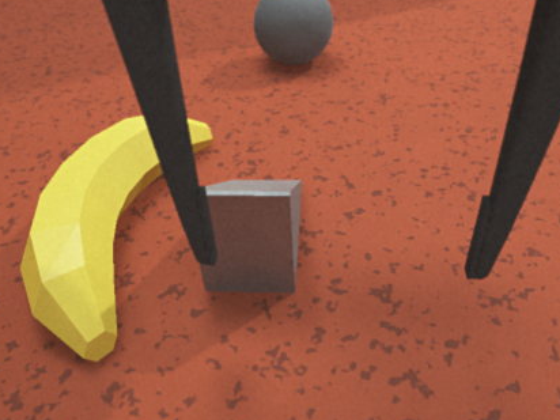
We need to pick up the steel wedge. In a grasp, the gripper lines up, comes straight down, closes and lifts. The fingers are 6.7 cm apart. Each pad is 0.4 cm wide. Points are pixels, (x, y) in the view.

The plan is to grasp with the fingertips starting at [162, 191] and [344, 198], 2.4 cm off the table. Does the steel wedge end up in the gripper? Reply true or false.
true
